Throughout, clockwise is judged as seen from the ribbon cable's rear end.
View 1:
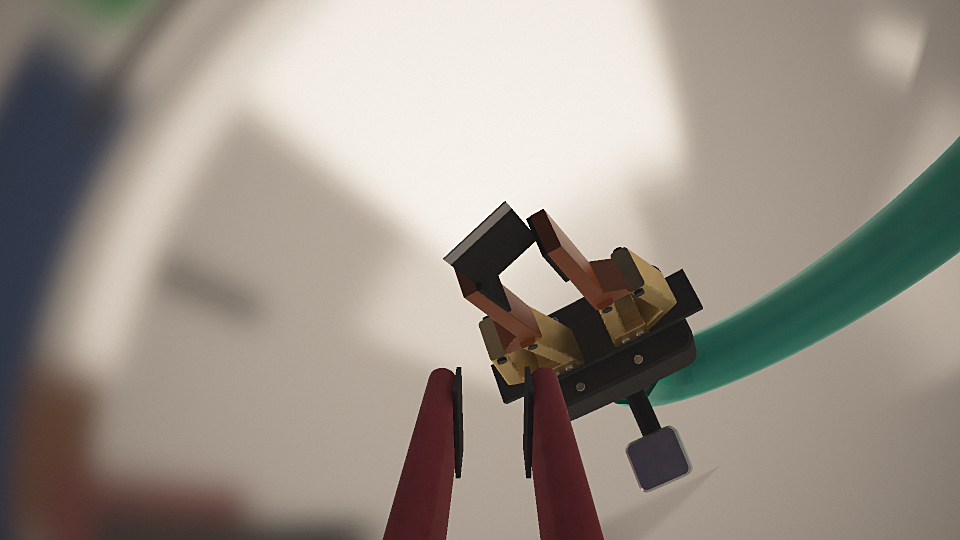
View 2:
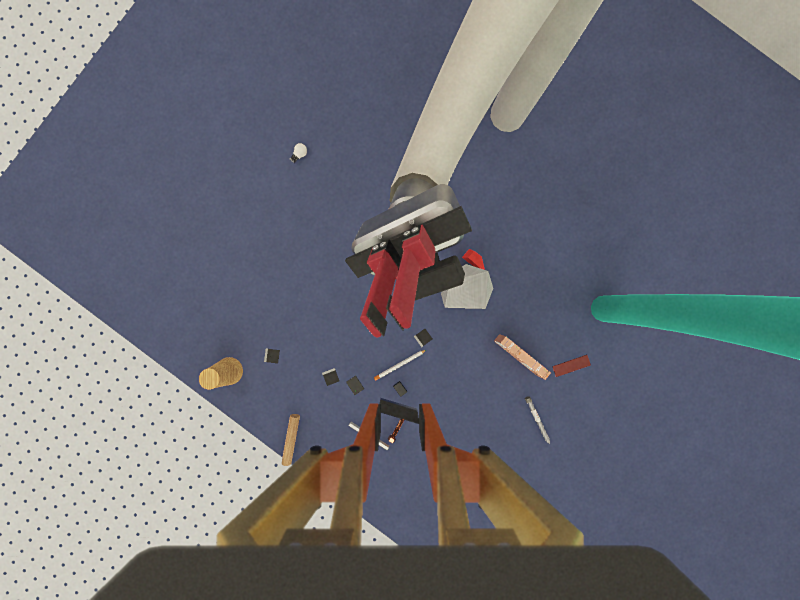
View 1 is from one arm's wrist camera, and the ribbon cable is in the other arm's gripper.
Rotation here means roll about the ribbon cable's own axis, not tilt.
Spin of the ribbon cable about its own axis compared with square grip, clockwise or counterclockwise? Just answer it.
Clockwise

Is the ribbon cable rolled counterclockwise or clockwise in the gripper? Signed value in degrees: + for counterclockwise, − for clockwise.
-17
